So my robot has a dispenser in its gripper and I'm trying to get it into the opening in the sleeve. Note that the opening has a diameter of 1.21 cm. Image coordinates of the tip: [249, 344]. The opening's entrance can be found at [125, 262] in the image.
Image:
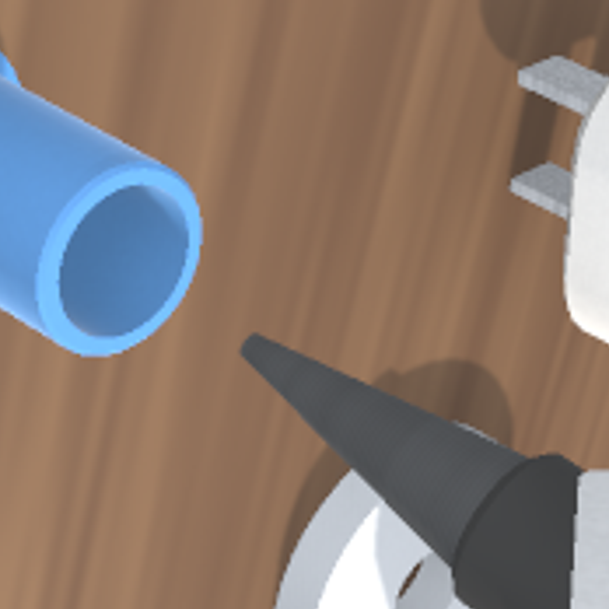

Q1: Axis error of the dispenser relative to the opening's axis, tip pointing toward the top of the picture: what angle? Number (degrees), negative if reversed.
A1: 4

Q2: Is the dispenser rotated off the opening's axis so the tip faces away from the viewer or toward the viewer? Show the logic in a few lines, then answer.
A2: If it were straight, the dispenser would be seen about 51° from end-on
It's seen about 63° from end-on
Its back end leans 63 - 51 = 12° away from the viewer, so its tip points toward the viewer
=> Toward

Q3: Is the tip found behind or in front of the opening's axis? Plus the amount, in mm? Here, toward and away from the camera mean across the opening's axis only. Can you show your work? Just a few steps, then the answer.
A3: Tip at [249, 344], opening at [125, 262]
Gap along the axis ≈ 13.2 mm
Pushed straight in, it lands at [127, 273]
Its miss has a component of 6.8 px away from the viewer
Scale that way ≈ 9.57 px/mm
Offset = 6.8 / 9.57 = 0.7 mm
=> Behind, 0.7 mm
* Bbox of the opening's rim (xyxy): [58, 184, 188, 338]
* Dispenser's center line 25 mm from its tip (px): [522, 536]
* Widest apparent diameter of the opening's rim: 164 px
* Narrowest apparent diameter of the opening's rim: 116 px
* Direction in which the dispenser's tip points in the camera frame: [-0.80, -0.55, 0.25]
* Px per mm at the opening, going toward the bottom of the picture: 13.6
